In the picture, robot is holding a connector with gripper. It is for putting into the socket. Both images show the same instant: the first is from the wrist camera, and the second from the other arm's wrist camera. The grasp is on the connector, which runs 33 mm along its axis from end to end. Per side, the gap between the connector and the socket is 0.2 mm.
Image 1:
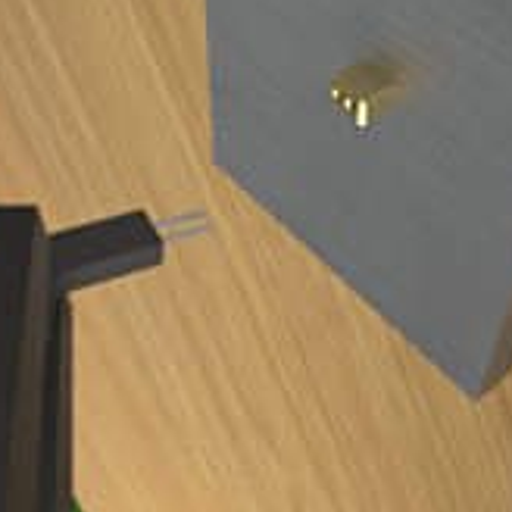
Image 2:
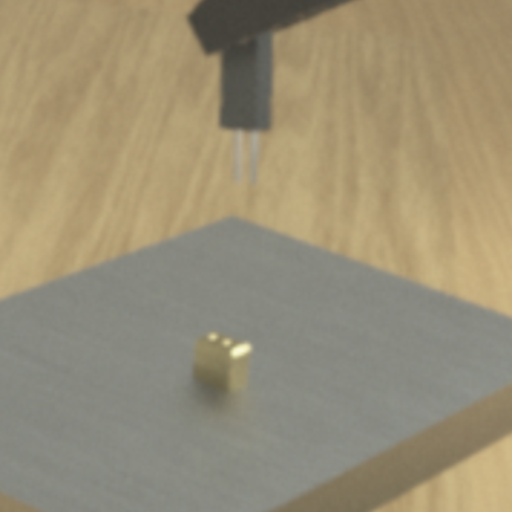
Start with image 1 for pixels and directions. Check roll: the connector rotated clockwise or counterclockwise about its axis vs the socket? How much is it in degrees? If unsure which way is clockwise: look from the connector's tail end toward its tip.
Can't tell exactly from this view: somewhere between 5 degrees clockwise and 25 degrees counterclockwise. I'd look again from closer, or from another side.
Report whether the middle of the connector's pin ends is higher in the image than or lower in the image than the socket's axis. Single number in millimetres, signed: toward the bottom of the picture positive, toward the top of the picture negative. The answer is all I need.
4.5
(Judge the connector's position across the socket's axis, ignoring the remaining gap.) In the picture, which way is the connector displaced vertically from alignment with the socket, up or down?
Down
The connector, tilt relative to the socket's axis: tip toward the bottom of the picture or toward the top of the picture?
Down
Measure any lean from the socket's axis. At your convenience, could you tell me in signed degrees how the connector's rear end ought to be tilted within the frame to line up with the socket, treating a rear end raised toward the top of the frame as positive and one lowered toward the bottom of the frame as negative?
-13°
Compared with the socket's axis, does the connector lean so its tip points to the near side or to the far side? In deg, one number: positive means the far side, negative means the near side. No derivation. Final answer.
-1
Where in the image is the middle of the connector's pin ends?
(208, 220)
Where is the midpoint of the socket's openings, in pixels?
(344, 101)
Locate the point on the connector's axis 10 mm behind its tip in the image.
(129, 242)
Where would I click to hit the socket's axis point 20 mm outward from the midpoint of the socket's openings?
(224, 168)
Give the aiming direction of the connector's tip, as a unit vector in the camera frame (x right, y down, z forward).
[0.85, -0.24, 0.46]
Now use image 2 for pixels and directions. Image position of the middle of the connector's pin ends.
(244, 182)
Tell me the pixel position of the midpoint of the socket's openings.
(223, 341)
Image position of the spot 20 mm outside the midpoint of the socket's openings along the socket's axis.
(235, 205)
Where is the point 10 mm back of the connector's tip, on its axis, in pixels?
(245, 106)
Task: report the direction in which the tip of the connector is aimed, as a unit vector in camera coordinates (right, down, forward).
[-0.02, 0.98, 0.21]
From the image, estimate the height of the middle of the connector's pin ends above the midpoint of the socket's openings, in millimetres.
25.1 mm
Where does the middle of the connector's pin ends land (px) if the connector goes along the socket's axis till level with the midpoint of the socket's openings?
(228, 354)
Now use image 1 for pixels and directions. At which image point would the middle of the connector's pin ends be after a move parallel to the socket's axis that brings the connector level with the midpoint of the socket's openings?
(360, 131)
